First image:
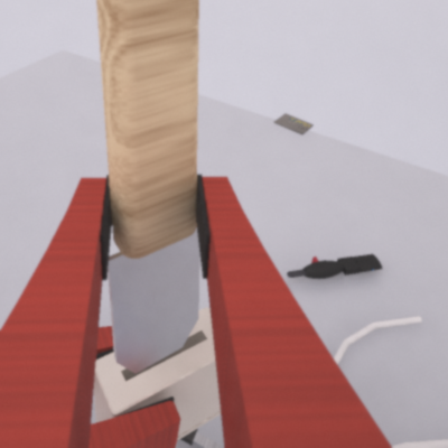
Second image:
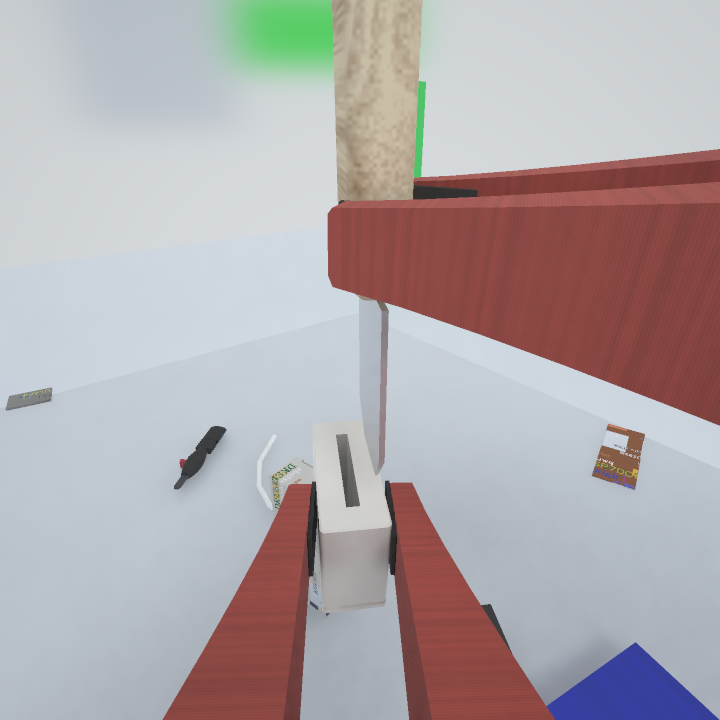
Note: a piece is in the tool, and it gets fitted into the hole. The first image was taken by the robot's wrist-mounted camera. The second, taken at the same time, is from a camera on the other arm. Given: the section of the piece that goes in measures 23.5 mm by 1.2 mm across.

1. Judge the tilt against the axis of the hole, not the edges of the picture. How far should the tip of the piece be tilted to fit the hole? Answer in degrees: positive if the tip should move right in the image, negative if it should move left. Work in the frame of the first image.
-2°
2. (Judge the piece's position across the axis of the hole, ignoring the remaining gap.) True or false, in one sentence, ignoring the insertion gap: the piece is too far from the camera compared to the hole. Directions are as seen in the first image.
False, it is not too far from the camera.
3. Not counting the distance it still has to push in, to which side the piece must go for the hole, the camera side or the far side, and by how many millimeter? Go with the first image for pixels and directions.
To the far side, 6.6 mm.
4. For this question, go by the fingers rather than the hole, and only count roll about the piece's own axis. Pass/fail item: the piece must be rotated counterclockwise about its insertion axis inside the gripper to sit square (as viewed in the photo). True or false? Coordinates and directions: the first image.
False
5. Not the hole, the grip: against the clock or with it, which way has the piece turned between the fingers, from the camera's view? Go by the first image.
against
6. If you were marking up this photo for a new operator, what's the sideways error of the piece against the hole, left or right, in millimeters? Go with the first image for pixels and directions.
Left, 1.7 mm
